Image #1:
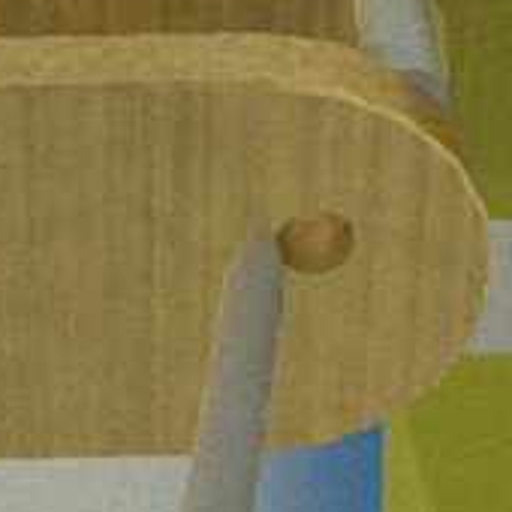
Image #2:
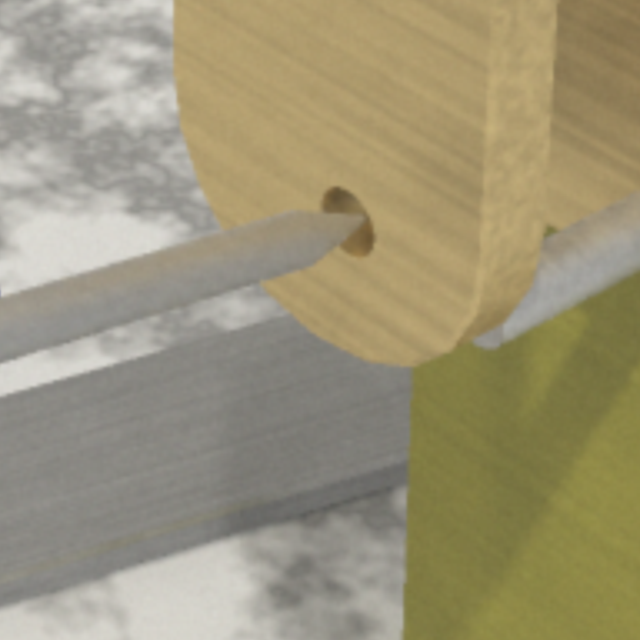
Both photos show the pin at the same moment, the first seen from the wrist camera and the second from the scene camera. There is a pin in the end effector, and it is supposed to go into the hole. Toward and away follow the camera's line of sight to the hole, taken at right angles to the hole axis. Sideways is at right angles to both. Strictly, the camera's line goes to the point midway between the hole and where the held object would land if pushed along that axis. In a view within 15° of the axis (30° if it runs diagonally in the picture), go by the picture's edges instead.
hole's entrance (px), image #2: [347, 222]
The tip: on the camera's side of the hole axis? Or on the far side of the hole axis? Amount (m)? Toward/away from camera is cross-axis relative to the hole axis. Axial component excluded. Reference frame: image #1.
camera's side, 0.0045 m
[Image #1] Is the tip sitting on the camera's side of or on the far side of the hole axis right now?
camera's side
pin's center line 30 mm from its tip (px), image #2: [17, 324]
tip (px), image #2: [362, 219]
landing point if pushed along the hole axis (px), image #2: [390, 205]
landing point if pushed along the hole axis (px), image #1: [262, 194]
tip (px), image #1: [265, 219]
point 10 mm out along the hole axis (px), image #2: [240, 274]
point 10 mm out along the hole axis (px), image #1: [329, 344]
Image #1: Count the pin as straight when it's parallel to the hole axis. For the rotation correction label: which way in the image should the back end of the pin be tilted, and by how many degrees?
Right, 9°
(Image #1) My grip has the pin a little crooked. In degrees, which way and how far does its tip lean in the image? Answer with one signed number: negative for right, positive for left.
-9°
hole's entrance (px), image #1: [315, 242]
